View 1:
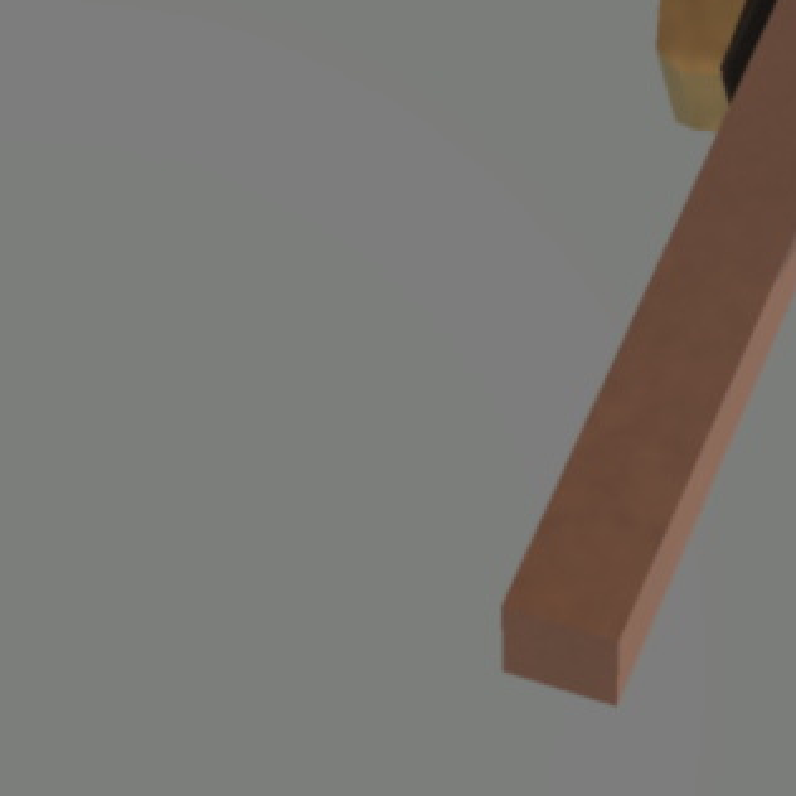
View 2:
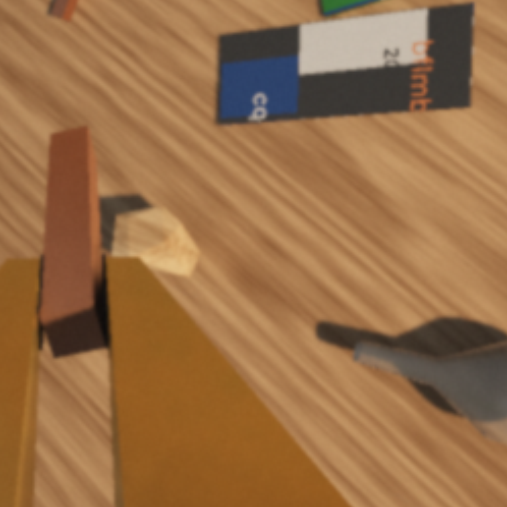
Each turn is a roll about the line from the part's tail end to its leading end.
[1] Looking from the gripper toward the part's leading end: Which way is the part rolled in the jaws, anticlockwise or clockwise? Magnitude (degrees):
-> 13° anticlockwise
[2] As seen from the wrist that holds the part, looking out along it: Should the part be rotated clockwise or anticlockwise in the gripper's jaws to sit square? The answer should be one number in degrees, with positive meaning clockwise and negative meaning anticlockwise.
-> 13
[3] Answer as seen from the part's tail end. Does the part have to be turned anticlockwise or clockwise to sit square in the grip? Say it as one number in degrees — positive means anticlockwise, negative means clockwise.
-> -13
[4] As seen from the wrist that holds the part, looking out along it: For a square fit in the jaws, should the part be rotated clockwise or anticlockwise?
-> Clockwise
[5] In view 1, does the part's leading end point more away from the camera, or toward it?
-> Toward
